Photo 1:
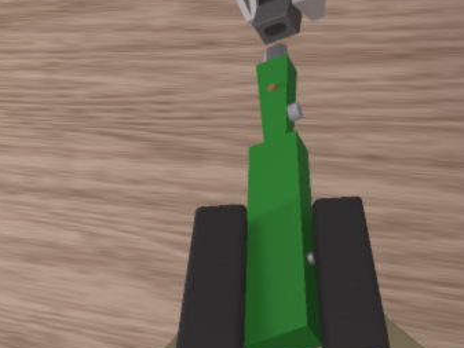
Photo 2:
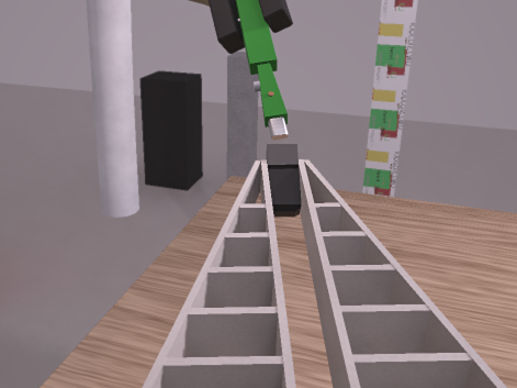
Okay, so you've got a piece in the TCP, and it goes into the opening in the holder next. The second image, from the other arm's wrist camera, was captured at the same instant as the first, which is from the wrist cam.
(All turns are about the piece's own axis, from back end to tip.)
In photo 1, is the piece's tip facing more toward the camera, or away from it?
Away
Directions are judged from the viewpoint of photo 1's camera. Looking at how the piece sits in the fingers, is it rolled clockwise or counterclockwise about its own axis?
Counterclockwise
